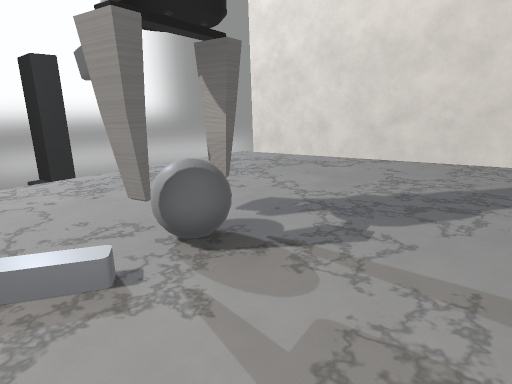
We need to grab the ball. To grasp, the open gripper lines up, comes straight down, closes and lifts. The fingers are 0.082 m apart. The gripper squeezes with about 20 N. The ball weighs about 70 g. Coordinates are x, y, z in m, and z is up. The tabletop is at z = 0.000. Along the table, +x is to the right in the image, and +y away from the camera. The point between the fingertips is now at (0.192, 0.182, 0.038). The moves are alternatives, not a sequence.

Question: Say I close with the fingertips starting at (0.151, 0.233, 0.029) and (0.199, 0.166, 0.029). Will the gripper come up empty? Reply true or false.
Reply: true

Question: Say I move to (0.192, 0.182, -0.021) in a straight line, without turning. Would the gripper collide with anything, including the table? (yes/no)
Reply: yes

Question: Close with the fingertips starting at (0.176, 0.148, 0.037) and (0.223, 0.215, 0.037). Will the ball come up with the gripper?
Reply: Yes

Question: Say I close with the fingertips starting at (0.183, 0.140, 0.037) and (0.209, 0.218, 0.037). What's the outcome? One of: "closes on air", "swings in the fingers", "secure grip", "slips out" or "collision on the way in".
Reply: secure grip

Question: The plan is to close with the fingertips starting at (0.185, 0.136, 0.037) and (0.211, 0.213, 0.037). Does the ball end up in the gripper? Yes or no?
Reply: Yes
